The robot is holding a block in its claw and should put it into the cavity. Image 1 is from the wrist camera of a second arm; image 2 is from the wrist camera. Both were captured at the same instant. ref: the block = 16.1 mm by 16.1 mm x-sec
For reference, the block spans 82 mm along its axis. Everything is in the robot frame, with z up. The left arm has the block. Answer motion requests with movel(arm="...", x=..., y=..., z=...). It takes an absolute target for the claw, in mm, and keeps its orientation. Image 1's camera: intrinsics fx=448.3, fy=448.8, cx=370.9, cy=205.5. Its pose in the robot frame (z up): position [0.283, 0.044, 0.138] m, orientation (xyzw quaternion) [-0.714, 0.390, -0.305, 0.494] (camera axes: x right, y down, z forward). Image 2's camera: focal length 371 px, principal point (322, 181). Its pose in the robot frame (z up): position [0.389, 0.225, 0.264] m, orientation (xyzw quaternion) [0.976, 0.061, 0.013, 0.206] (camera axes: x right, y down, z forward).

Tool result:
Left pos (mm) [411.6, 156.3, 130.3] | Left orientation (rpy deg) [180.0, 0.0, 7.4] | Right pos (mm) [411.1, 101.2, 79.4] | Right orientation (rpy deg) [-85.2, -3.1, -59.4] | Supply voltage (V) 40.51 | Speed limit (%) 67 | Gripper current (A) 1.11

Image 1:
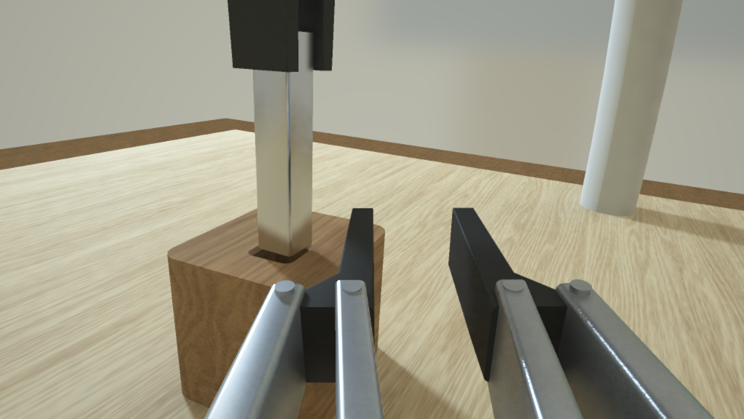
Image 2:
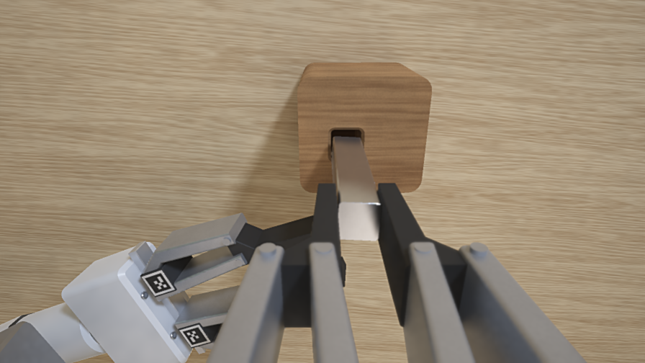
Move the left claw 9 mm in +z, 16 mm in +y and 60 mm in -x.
movel(arm="left", x=351.6, y=172.3, z=139.3)
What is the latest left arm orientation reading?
[180.0, 0.0, 7.4]
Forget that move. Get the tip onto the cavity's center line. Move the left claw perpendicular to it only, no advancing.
movel(arm="left", x=411.4, y=158.5, z=130.3)
